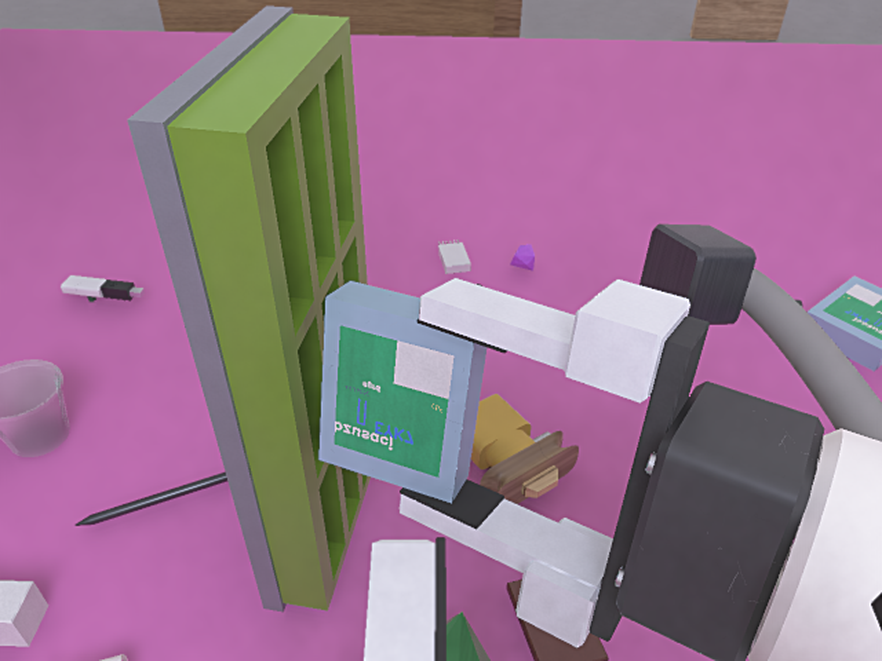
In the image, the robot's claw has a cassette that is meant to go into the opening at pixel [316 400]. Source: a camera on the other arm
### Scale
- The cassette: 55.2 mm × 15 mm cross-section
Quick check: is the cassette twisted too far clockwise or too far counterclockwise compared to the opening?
clockwise
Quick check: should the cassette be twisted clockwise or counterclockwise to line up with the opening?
counterclockwise
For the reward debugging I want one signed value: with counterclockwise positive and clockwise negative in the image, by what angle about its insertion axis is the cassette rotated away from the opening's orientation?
-16°
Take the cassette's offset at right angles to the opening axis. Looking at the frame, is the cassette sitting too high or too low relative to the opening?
Too high
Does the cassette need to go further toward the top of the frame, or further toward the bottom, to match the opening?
Further toward the bottom
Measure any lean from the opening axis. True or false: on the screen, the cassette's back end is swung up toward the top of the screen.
False
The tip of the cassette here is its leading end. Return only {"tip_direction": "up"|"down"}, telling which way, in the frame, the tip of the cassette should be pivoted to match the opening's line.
{"tip_direction": "down"}
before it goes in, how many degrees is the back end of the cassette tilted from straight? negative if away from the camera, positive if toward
+8°
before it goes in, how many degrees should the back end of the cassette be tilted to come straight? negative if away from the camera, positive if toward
-8°
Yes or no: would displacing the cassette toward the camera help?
No
